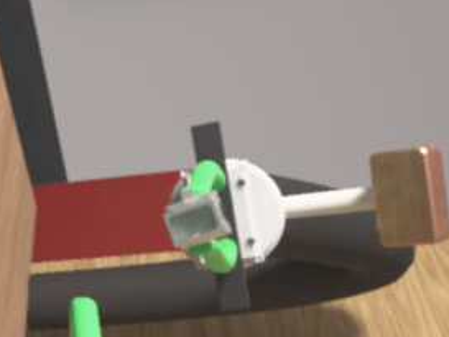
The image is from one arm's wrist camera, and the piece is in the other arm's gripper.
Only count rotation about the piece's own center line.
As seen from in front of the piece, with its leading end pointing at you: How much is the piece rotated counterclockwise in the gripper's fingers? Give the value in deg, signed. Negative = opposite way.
11
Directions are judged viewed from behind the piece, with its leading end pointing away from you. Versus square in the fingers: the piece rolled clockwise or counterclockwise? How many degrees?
clockwise, 11°
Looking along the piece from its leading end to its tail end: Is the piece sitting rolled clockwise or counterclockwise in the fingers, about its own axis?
counterclockwise
